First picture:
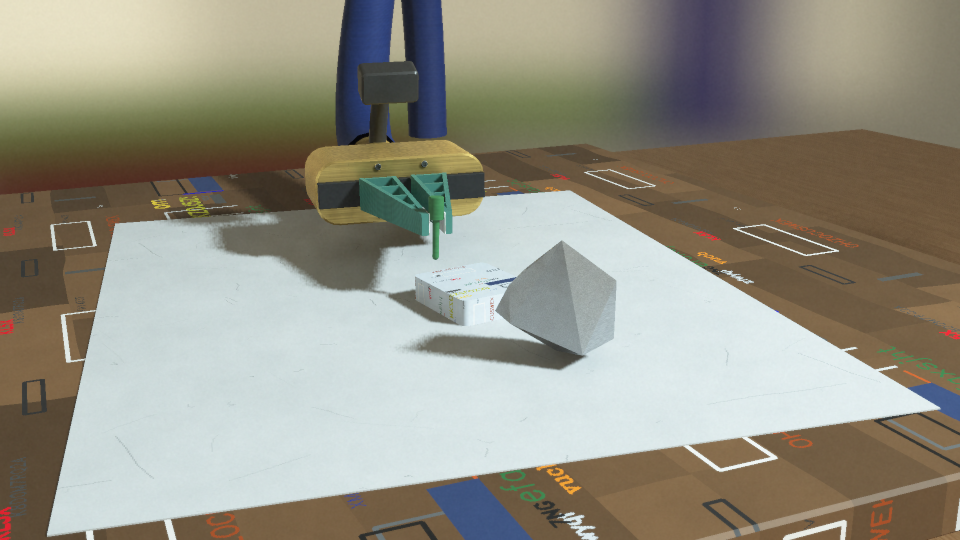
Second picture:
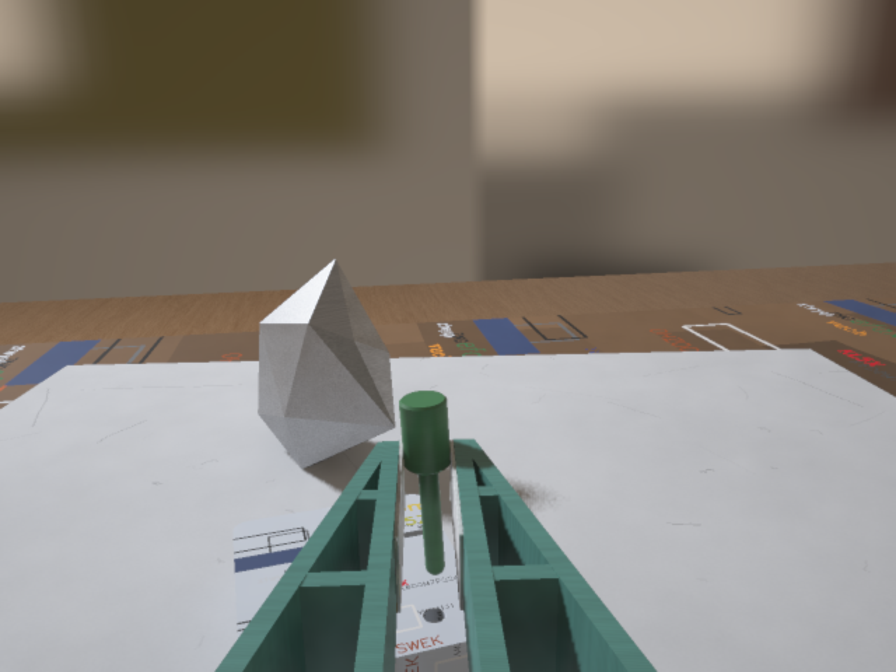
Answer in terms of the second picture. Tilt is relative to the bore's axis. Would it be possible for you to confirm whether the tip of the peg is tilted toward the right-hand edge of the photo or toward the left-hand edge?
It is tilted toward the right-hand edge.
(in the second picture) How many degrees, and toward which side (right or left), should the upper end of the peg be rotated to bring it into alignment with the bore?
3° to the right
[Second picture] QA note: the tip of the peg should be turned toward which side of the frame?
Left
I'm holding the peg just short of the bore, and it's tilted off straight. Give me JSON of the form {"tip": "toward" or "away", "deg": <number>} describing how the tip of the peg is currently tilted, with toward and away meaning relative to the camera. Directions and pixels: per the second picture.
{"tip": "away", "deg": 2}
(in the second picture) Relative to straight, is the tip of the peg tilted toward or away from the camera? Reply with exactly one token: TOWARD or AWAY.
AWAY
